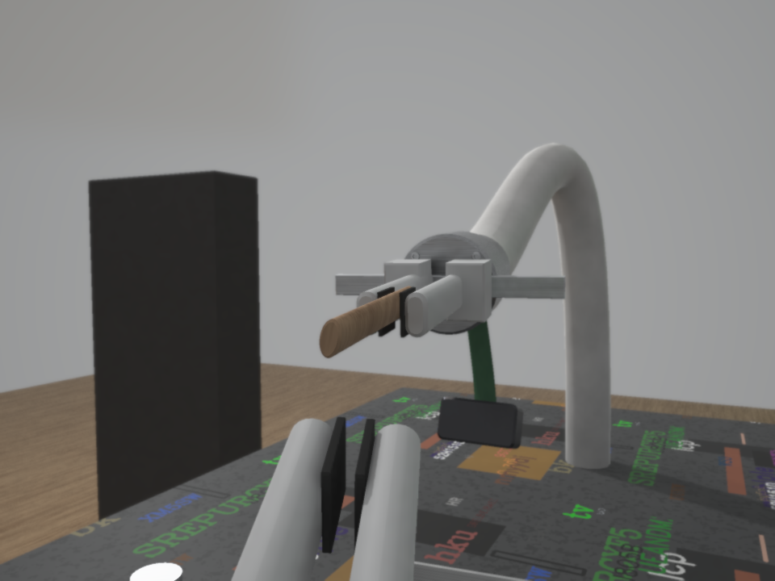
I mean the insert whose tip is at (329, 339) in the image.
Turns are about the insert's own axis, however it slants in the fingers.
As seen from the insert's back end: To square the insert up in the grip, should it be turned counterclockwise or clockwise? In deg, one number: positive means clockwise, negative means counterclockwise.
+13.4

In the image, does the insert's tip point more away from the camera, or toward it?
toward
